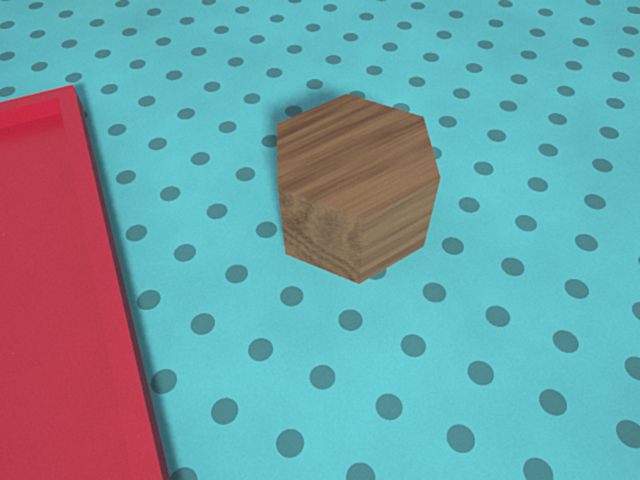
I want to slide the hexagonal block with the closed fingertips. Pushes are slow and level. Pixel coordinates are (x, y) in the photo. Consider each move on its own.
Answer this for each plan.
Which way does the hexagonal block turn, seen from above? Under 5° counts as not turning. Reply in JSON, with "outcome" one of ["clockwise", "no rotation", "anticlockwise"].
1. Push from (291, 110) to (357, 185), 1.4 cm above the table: {"outcome": "clockwise"}
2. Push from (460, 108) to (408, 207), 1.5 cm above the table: {"outcome": "clockwise"}
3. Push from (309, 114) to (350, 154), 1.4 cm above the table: {"outcome": "clockwise"}
